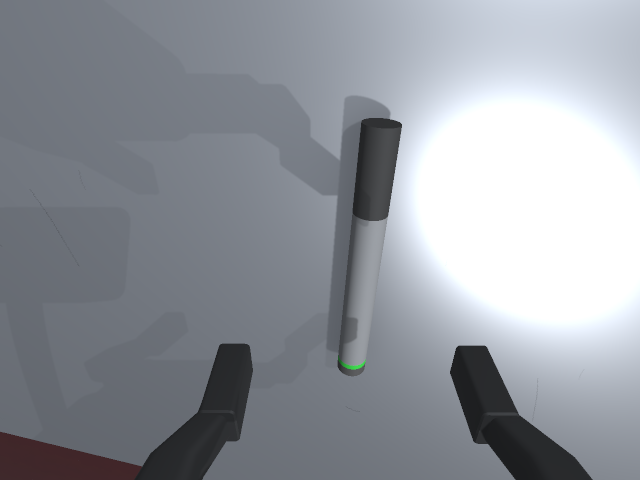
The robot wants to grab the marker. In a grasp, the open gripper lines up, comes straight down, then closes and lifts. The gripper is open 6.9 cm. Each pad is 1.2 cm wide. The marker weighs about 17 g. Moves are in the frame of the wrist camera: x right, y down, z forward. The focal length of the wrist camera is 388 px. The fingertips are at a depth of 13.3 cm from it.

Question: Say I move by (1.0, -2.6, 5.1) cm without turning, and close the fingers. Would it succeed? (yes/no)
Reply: no

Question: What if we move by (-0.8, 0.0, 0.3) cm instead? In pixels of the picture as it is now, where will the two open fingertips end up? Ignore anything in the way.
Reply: (232, 355) and (427, 356)

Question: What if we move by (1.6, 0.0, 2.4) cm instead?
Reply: (302, 340) and (472, 341)
